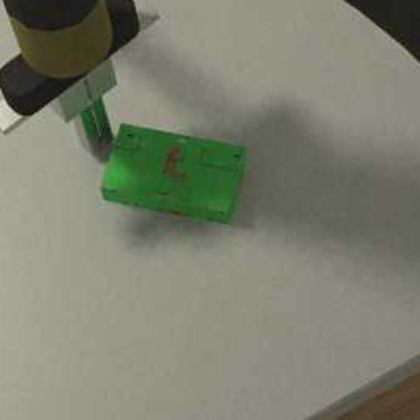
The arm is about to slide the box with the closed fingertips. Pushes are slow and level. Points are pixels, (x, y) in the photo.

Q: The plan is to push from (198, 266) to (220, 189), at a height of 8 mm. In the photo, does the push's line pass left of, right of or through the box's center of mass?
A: Right of it

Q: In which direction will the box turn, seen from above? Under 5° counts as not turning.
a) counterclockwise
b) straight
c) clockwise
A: a
